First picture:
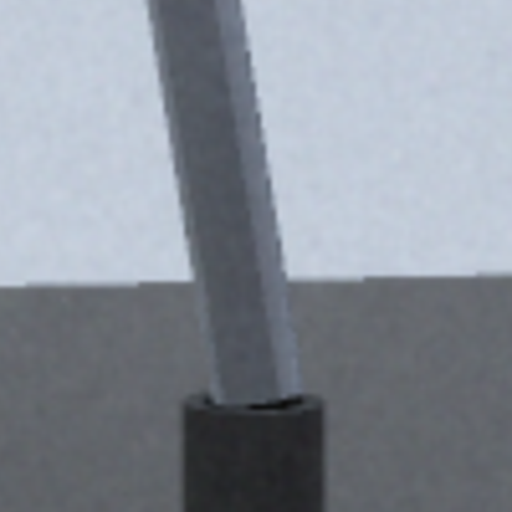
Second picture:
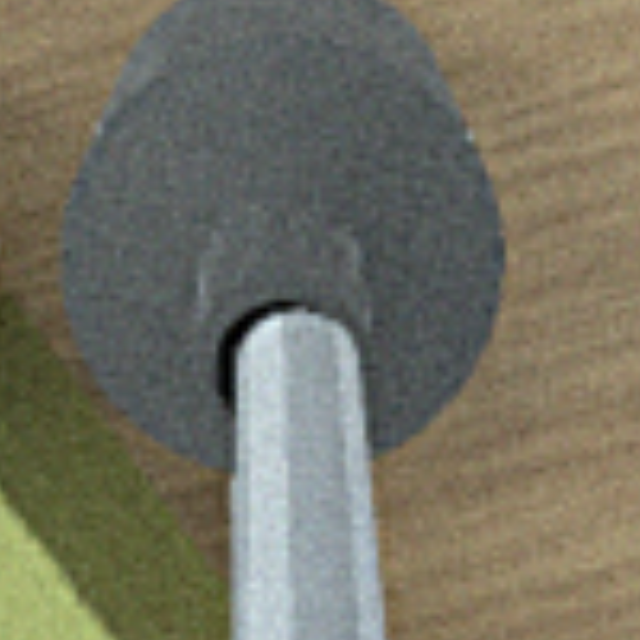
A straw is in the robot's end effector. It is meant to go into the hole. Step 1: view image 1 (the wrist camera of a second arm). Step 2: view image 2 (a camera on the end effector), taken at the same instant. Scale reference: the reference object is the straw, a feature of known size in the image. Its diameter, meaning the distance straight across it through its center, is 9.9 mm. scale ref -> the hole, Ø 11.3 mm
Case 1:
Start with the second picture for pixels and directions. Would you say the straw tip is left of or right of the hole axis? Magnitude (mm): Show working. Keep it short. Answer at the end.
Tip at [297, 368], hole at [282, 369]
Gap along the axis ≈ 0.9 mm
Pushed straight in, it lands at [297, 365]
Its miss has a component of 15.0 px right
Scale that way ≈ 12.28 px/mm
Offset = 15.0 / 12.28 = 1.2 mm
So: 1.2 mm right
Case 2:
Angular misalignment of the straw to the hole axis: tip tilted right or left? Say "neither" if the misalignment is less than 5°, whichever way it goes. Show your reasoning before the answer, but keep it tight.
Tip at [297, 368]
30 mm back along its center line: [305, 553]
If it were straight, that would be at [301, 491]
The difference has a component of 3.3 px right
At about 14.52 px/mm, that's 3.3 / 14.52 = 0.2 mm
Its tail end leans asin(0.2 / 30) = 0° that way
So: neither
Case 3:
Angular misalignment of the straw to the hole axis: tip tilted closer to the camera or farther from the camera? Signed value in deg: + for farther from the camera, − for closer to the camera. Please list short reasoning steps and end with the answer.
Tip at [297, 368]
30 mm back along its center line: [305, 553]
If it were straight, that would be at [301, 491]
The difference has a component of 64.7 px farther from the camera
At about 13.69 px/mm, that's 64.7 / 13.69 = 4.7 mm
Its tail end leans asin(4.7 / 30) = 9° that way, so its tip points closer to the camera
So: -9
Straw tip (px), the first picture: [258, 394]
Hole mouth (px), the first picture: [252, 401]
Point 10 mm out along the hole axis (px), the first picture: [252, 308]
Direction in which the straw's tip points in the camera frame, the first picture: [0.17, 0.98, 0.08]
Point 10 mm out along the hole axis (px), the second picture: [282, 405]
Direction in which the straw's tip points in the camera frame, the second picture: [0.00, -0.56, 0.83]
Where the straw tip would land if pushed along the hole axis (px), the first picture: [258, 402]
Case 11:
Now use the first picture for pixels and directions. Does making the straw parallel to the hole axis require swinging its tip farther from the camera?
No
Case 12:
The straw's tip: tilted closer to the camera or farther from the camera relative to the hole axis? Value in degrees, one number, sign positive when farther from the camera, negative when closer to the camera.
+3
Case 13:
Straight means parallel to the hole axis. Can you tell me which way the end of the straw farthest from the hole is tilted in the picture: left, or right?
Left
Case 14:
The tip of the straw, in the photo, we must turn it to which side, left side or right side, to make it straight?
left
